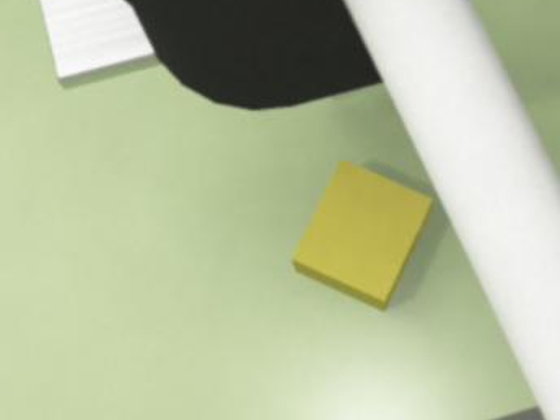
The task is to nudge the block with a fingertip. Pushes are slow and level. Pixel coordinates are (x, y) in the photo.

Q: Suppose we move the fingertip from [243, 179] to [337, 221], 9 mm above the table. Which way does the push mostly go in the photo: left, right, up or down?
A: right

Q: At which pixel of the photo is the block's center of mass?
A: [362, 236]

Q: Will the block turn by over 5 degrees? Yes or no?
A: No
